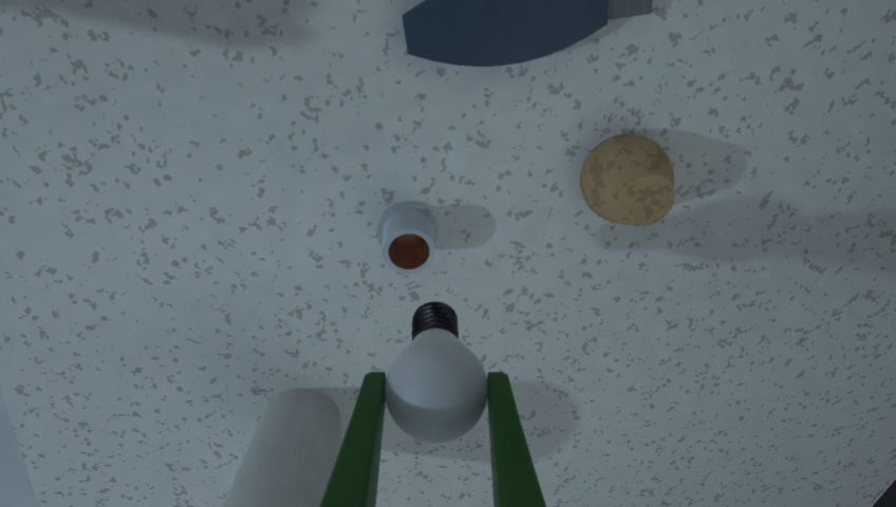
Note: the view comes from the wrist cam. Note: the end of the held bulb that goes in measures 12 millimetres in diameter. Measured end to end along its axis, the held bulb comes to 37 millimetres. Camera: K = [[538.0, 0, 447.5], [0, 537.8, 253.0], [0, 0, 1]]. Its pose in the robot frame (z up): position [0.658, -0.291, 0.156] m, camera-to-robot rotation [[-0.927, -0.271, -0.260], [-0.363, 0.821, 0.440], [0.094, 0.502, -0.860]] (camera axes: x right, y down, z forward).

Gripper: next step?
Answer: Swing the held bulb's back end 3° right, pivoting on its leading end. Shift the held bulb 5.5 mm left and 4.5 mm towards the camera. Then push it straight in.
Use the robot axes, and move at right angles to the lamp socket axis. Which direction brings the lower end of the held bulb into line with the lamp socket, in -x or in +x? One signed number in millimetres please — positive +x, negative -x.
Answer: 6.9
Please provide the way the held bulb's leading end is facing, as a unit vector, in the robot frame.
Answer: [-0.06, -0.01, -1.00]
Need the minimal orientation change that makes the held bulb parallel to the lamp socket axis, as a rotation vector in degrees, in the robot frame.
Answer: [0, -3, 0]
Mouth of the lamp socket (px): (409, 251)
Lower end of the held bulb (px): (434, 318)
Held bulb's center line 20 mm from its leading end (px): (436, 370)
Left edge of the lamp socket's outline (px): (388, 253)
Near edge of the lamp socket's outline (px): (407, 233)
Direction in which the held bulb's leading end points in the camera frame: [-0.04, -0.49, 0.87]
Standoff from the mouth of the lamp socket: 28.3 mm
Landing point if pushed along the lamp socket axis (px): (428, 262)
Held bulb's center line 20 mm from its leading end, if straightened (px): (441, 371)
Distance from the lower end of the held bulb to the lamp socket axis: 7.1 mm
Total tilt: 3°
